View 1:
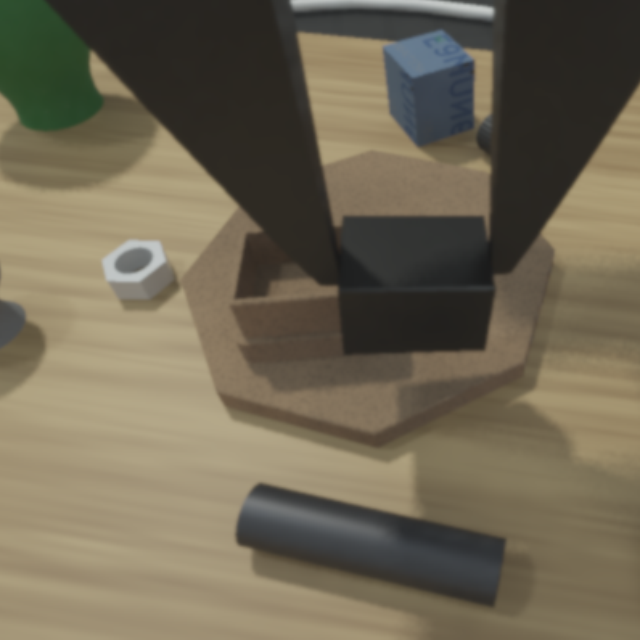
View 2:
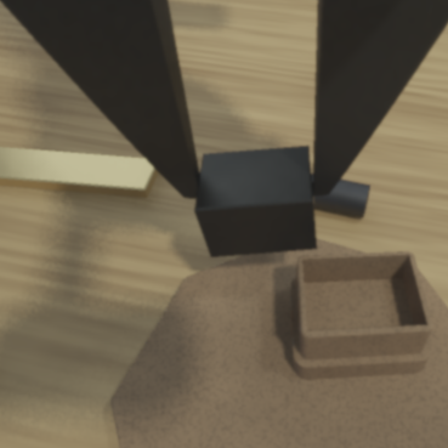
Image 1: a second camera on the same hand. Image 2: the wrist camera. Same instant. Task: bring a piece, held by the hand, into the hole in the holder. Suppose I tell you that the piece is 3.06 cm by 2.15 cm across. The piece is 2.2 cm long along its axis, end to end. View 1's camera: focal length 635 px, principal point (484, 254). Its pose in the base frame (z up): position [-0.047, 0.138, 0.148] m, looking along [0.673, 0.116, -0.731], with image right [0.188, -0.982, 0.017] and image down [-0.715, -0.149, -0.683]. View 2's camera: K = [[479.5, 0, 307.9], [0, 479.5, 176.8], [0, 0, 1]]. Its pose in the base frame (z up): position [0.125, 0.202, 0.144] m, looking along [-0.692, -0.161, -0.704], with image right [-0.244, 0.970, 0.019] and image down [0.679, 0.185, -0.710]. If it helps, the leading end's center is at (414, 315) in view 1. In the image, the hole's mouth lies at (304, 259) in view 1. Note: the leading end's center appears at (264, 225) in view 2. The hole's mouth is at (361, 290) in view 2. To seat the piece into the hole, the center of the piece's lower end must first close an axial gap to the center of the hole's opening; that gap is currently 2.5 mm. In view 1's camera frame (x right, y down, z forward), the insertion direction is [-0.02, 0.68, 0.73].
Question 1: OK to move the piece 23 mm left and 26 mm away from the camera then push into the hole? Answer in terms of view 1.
Not yet. Swing the piece's upper end 5° left, pivoting on its leading end. Then make that move, and guide it straight in.
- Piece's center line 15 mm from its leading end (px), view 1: (415, 271)
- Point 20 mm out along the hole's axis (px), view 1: (288, 200)
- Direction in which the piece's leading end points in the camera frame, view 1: [-0.10, 0.69, 0.71]
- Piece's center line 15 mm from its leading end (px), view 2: (257, 191)
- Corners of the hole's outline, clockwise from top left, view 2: (302, 259), (409, 254), (427, 325), (307, 331)
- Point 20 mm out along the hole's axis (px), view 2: (369, 246)
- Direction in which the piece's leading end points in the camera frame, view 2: [0.07, 0.70, 0.71]
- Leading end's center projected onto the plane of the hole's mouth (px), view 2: (265, 230)
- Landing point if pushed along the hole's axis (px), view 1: (414, 321)

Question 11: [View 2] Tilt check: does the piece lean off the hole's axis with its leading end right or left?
Right

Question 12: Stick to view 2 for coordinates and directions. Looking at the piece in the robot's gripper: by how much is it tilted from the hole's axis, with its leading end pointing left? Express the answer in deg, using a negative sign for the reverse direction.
-5
